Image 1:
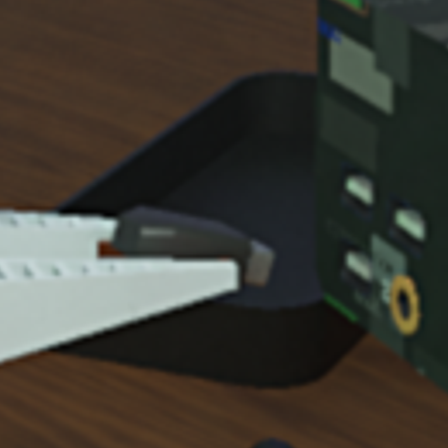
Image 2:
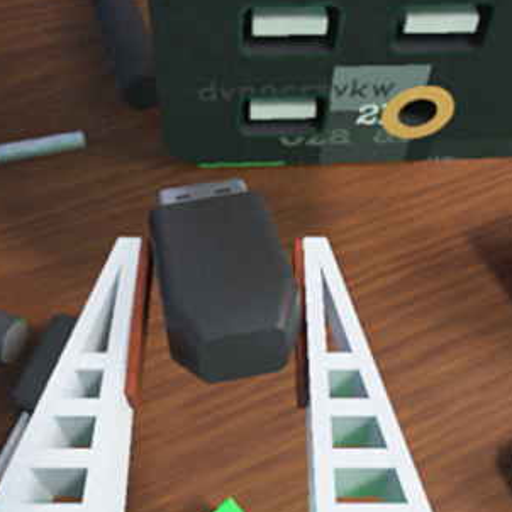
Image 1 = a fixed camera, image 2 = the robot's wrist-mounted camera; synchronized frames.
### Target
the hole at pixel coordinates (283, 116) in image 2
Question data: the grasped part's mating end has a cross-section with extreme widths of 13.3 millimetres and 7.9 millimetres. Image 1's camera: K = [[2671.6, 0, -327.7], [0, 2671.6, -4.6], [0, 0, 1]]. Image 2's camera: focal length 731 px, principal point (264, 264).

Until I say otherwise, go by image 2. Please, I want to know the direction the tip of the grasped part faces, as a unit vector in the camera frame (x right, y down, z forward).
[-0.21, -0.59, 0.78]
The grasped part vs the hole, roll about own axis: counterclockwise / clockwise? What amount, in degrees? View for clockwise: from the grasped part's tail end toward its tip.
counterclockwise, 2 degrees
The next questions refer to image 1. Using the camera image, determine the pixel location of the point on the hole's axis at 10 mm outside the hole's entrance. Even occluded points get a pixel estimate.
(311, 273)
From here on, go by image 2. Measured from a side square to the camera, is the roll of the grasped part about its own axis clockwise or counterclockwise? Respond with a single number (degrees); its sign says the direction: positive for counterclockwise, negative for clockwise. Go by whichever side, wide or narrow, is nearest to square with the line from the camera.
-7
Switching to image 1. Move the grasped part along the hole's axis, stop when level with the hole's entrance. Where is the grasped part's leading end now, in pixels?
(327, 251)
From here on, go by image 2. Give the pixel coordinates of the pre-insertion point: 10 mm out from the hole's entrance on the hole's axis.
(288, 162)
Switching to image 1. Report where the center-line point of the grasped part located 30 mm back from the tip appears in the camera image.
(137, 238)
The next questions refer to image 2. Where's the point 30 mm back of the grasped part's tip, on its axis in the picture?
(238, 339)
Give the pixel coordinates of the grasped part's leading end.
(202, 206)
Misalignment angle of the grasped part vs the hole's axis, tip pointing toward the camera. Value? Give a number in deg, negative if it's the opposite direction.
-19
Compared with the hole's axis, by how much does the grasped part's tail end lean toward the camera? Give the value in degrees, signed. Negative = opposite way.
19
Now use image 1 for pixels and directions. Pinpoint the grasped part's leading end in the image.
(253, 261)
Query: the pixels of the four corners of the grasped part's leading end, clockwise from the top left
(242, 234), (275, 252), (264, 287), (232, 269)
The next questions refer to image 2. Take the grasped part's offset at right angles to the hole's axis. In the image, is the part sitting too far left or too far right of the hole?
Left
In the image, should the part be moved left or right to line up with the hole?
Right
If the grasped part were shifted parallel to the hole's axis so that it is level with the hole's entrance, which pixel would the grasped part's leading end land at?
(199, 123)
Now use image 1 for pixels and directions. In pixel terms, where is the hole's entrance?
(355, 267)
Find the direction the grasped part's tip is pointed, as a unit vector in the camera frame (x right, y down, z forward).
[0.90, 0.20, 0.38]
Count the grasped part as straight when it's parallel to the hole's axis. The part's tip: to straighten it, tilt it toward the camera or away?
Toward, by 15°.
